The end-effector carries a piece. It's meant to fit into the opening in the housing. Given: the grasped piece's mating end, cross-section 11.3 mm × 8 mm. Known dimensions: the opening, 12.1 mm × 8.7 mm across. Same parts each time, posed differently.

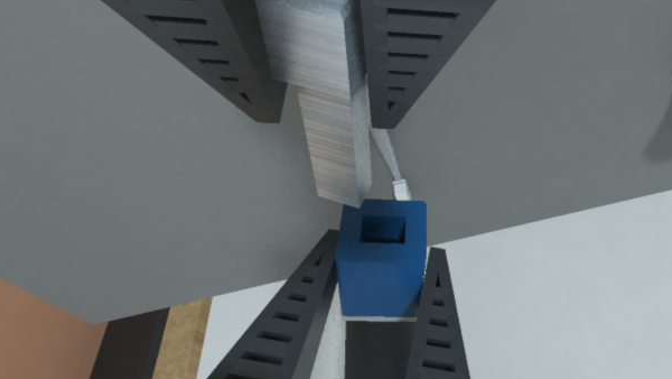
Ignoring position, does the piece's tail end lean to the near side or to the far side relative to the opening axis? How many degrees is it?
near side, 5°
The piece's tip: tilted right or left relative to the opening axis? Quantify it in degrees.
right, 2°
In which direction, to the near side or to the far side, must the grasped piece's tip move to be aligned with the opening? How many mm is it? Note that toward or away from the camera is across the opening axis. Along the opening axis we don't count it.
near side, 5.0 mm
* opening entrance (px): [383, 229]

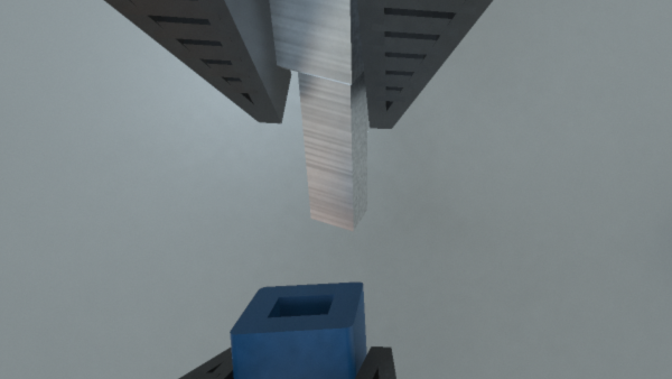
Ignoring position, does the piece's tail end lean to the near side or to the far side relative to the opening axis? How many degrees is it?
near side, 29°
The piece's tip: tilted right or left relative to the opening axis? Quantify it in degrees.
right, 1°
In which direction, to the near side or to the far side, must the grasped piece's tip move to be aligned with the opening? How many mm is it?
near side, 20.1 mm
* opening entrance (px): [302, 305]

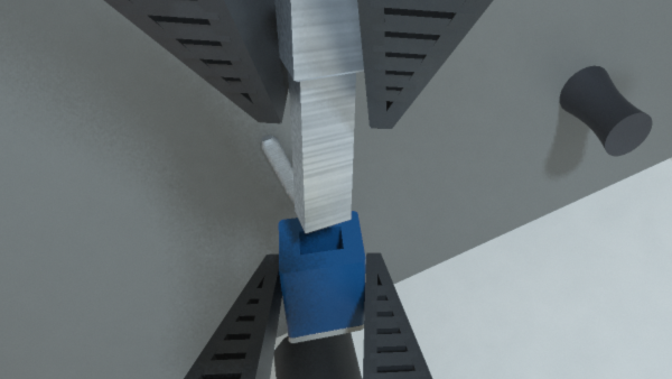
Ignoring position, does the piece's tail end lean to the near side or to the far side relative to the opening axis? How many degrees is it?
far side, 1°
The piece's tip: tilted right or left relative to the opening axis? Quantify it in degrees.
left, 2°
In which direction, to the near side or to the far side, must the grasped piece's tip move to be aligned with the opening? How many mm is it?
far side, 12.5 mm
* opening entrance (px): [321, 240]
